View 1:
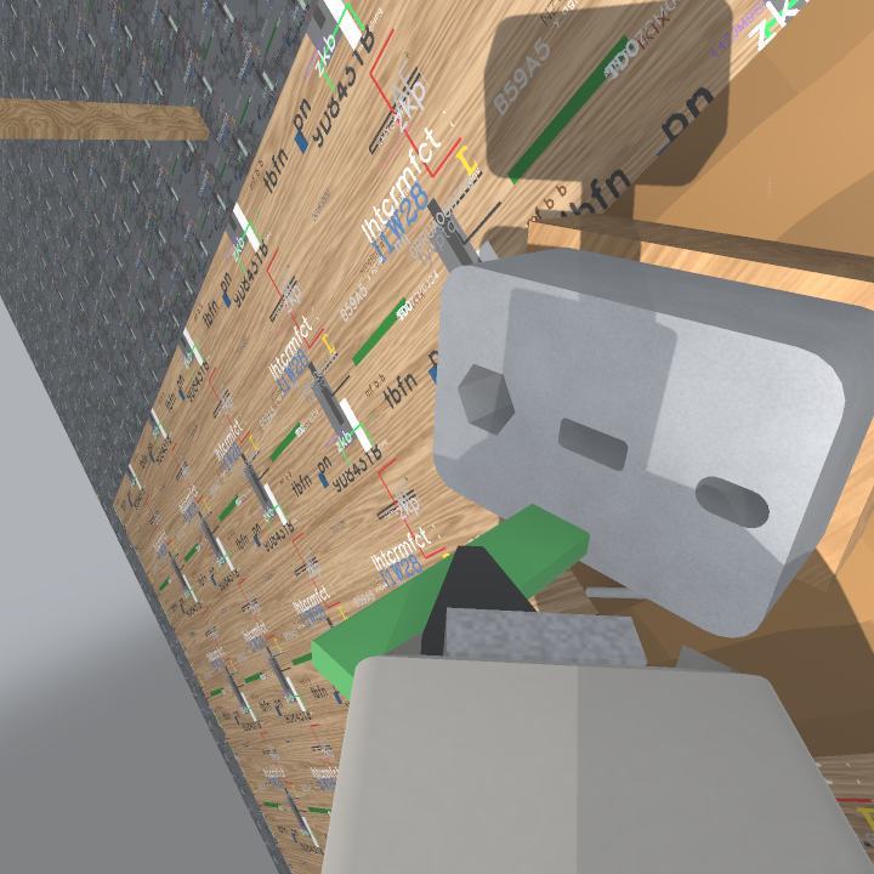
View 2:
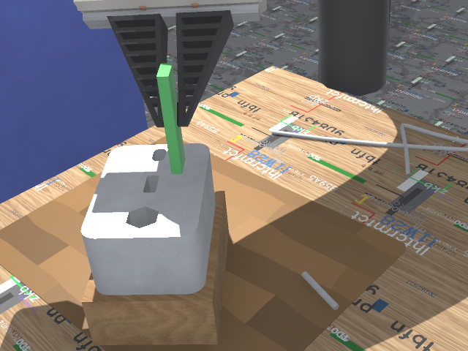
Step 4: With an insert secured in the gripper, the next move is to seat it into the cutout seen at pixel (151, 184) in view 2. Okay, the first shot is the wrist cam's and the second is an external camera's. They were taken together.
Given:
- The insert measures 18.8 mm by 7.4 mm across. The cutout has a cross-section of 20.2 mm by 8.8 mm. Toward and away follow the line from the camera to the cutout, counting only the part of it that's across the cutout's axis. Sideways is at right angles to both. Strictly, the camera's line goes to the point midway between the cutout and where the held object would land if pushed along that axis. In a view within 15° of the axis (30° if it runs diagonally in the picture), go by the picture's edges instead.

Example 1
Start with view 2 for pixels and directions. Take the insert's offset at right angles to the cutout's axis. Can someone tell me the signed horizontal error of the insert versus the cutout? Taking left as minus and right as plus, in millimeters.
+20.2 mm

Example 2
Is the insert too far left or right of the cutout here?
right

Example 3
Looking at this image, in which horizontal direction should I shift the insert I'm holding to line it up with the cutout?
To the left.
